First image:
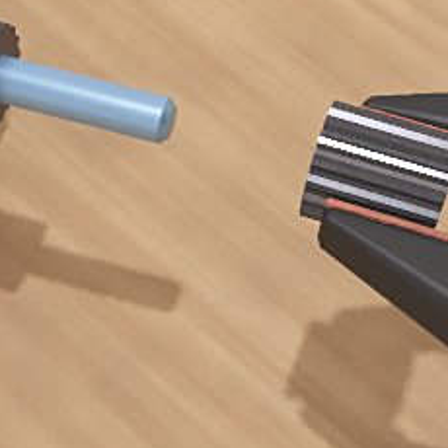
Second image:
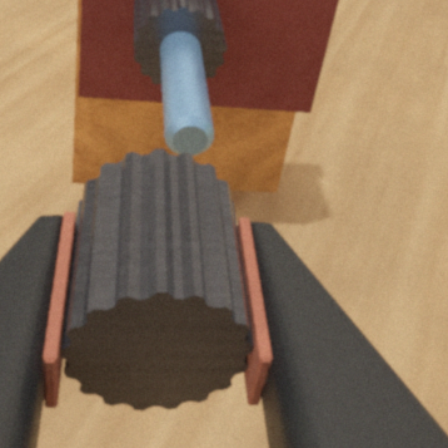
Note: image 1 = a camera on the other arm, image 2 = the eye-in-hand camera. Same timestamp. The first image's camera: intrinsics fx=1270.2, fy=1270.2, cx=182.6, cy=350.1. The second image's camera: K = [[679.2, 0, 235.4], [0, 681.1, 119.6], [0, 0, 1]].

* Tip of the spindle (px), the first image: [171, 122]
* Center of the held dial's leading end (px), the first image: [317, 158]
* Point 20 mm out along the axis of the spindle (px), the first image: [276, 149]
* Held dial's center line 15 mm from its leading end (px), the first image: [402, 183]
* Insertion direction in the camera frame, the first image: [-0.95, -0.27, 0.16]
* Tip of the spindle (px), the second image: [190, 140]
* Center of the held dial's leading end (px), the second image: [156, 209]
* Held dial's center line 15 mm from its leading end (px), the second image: [157, 300]
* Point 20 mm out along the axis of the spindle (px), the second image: [198, 216]
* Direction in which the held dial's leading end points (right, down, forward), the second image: [-0.10, -0.59, 0.80]
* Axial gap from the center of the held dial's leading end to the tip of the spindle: 28.5 mm
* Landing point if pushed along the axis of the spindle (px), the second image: [153, 96]
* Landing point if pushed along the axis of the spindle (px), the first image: [158, 117]

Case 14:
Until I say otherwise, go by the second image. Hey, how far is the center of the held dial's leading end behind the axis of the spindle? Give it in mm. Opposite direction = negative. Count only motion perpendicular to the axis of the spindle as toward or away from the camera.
-9.5

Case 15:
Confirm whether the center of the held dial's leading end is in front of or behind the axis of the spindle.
In front

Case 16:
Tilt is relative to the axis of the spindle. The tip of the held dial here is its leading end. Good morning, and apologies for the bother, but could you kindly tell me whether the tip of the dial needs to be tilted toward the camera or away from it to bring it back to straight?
Away

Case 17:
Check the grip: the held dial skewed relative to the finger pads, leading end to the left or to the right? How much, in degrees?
0°
